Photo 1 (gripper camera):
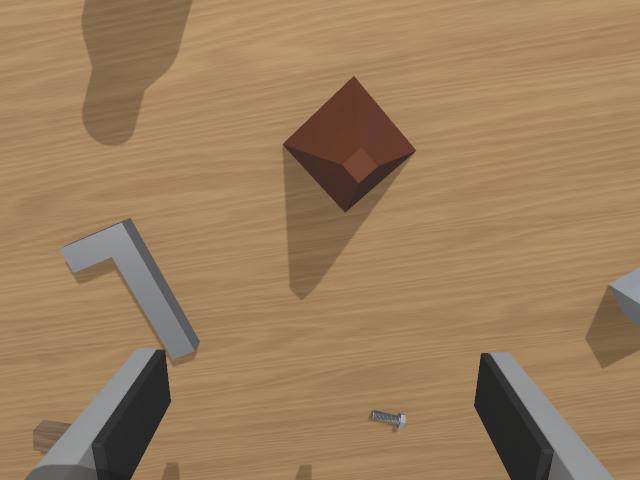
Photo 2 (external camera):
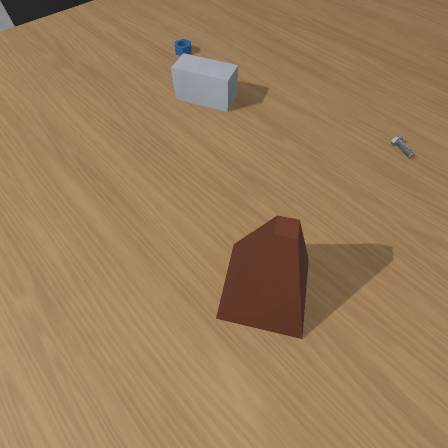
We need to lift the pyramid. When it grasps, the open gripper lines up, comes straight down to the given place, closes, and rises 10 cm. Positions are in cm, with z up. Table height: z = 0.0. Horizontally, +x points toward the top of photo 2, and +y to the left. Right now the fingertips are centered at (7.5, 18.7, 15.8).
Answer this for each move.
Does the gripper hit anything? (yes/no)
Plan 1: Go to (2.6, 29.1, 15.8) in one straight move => no
